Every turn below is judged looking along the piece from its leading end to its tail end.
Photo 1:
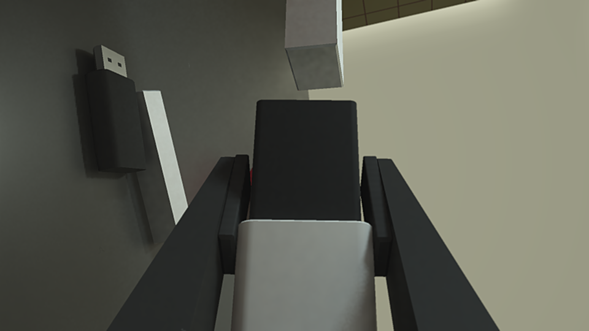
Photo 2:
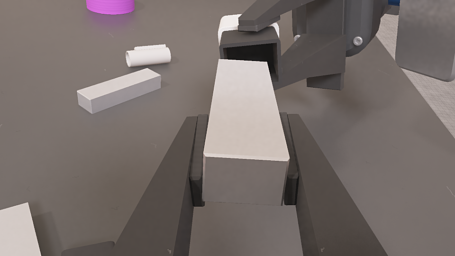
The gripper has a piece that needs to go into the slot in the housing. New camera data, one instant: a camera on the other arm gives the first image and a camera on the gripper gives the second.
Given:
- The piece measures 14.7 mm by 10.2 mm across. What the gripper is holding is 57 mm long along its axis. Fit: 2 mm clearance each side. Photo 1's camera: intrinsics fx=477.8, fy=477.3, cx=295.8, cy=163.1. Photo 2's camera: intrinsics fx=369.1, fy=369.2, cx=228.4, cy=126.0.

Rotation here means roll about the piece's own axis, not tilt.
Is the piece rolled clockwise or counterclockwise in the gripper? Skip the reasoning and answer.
Counterclockwise

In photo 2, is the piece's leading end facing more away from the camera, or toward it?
Away
